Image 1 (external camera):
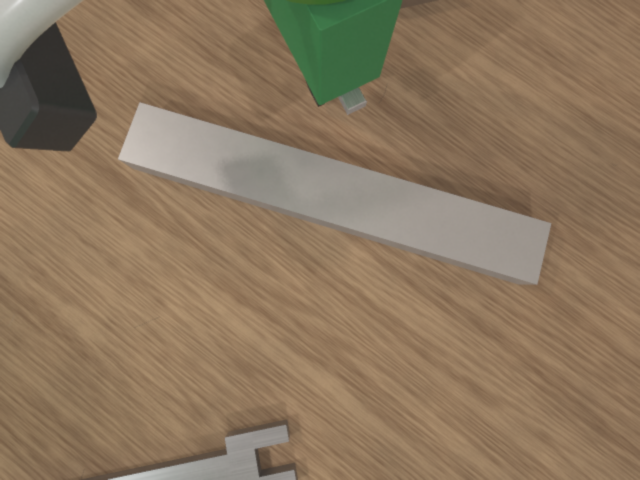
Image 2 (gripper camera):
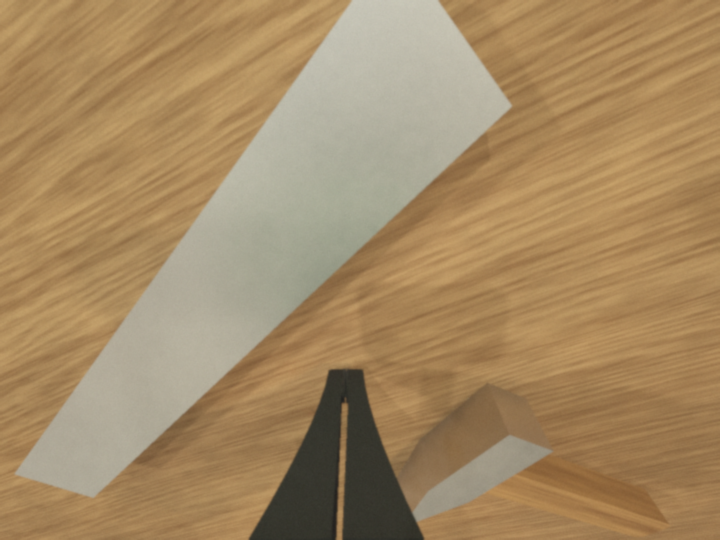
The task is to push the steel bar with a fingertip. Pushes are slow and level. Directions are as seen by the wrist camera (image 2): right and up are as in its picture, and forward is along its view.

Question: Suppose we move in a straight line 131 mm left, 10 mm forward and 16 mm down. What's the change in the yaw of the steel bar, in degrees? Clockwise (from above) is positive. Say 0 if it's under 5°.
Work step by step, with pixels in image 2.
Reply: The push goes from (346, 372) to (77, 398).
In image 2, it goes mostly left.
The center of mass is at (180, 341). Projected to the push's height, it's at (183, 337).
The push's line passes below the center of mass.
Pushing left, below the center of mass, turns it clockwise.
Answer: 16
